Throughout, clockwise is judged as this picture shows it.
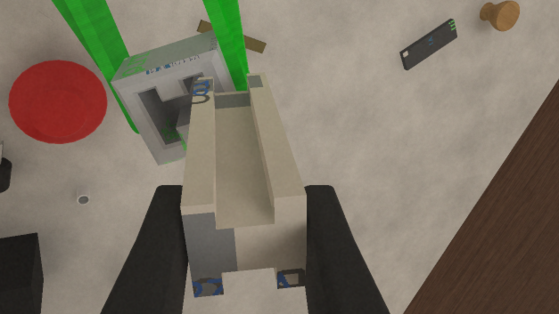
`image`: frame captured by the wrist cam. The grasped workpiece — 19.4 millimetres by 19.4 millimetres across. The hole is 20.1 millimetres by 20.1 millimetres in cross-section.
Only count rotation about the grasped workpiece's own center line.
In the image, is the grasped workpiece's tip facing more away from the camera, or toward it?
away

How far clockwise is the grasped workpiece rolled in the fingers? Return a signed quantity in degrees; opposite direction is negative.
-3
